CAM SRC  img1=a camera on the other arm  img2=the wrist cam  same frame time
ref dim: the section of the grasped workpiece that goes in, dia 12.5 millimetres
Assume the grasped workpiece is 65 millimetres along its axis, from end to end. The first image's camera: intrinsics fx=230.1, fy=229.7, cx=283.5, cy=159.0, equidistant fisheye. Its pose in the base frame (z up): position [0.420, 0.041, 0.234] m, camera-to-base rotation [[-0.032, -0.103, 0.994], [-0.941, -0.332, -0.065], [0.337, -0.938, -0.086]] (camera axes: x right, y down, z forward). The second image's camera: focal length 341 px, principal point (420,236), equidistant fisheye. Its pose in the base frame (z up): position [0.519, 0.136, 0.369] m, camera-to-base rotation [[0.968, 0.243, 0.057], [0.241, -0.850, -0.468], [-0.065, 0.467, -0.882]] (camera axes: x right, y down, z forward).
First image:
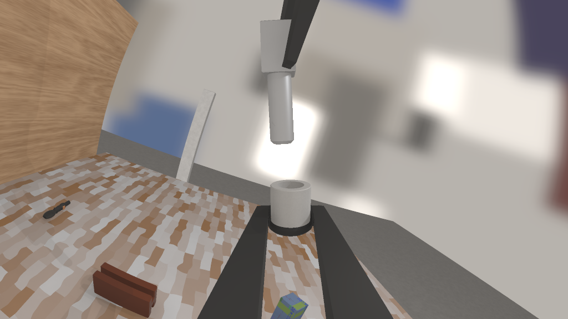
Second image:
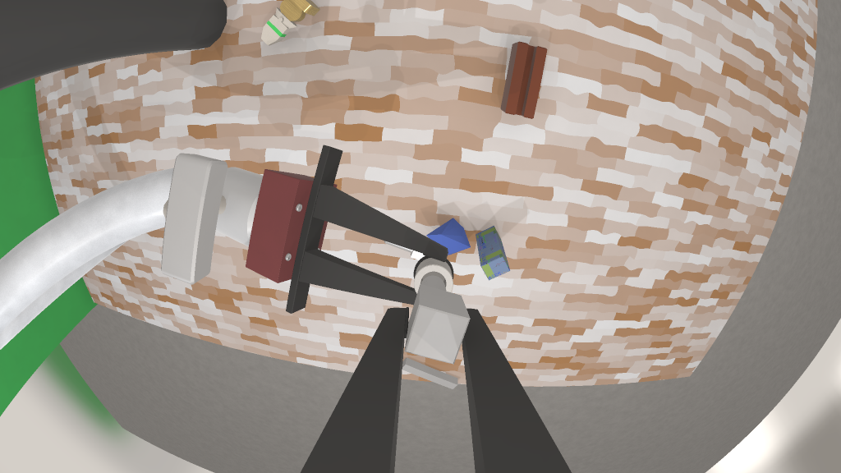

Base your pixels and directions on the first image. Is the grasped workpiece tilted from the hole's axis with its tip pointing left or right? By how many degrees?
Right, 3°

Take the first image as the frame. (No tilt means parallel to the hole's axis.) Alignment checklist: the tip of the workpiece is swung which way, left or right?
right

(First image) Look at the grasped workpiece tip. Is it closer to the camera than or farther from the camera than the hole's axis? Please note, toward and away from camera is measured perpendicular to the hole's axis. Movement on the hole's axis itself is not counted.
Closer

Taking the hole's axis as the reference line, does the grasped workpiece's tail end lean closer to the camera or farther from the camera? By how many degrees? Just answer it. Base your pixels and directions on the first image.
Farther, 1°

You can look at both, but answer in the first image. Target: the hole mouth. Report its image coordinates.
(290,184)

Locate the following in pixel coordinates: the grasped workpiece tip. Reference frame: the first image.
(282,143)

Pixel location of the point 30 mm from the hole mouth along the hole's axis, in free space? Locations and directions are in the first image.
(291,129)

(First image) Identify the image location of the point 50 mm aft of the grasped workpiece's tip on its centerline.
(278,50)

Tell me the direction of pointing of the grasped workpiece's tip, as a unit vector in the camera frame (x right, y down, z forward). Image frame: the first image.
[0.05, 0.99, 0.15]

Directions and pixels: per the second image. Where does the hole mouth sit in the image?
(433,284)

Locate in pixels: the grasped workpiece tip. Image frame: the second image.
(432,286)

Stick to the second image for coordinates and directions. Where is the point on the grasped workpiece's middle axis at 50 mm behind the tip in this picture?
(435,320)

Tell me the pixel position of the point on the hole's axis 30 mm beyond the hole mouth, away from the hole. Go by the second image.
(433,300)

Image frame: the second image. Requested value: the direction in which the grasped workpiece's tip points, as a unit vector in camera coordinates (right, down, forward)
[0.01, -0.10, 1.00]

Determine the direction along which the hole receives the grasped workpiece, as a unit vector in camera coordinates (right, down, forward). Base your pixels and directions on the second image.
[0.04, -0.13, 0.99]

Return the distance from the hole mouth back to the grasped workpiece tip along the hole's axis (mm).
22.8 mm

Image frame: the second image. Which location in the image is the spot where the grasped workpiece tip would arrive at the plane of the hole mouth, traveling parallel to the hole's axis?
(432,275)

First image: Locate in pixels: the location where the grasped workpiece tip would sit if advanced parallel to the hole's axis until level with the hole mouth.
(282,185)

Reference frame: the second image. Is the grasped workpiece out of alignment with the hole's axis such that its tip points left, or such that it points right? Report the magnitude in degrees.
Left, 2°

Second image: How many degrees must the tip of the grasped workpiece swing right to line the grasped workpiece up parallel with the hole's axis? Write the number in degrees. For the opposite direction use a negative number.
2
